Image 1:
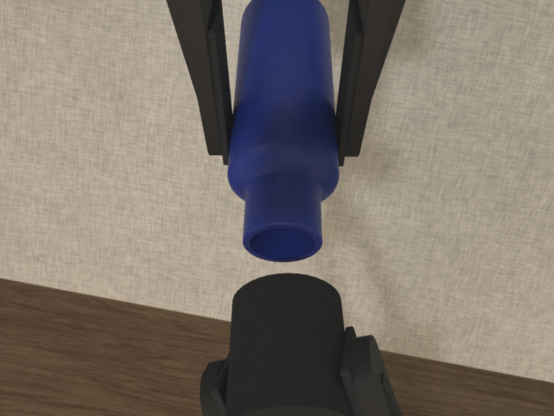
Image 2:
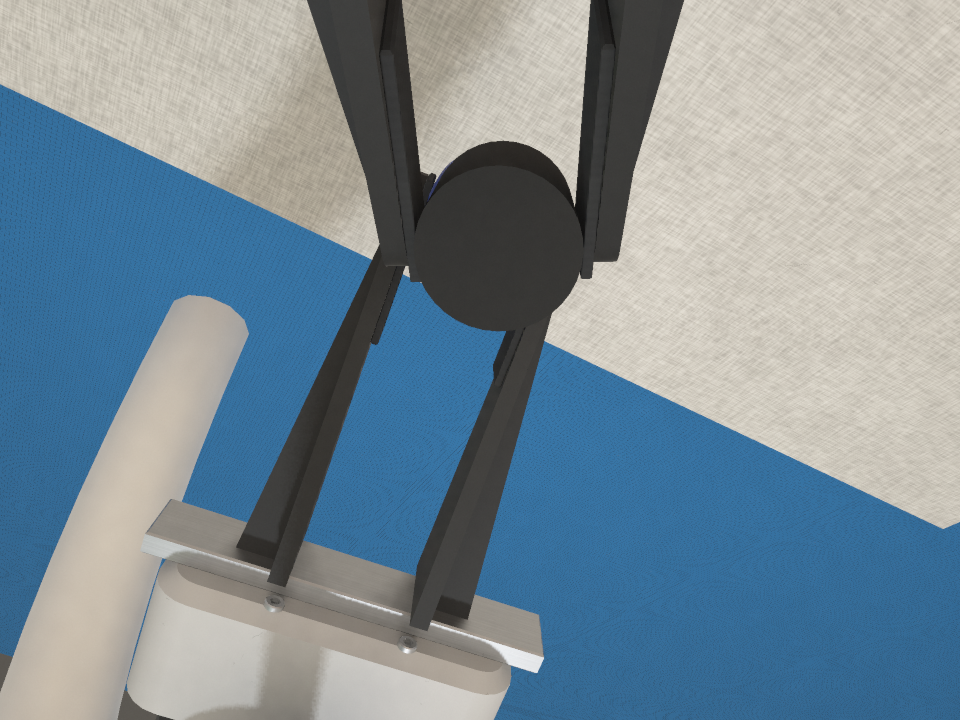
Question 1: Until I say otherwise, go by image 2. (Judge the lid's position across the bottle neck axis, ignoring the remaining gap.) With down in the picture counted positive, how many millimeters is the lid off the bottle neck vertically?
-3 mm

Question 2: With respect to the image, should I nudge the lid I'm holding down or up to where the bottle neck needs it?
down

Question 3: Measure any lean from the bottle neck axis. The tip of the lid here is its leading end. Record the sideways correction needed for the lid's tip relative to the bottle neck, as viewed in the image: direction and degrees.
Left, 5°

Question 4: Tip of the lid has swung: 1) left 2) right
2

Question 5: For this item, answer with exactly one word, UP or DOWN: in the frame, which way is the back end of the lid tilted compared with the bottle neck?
DOWN
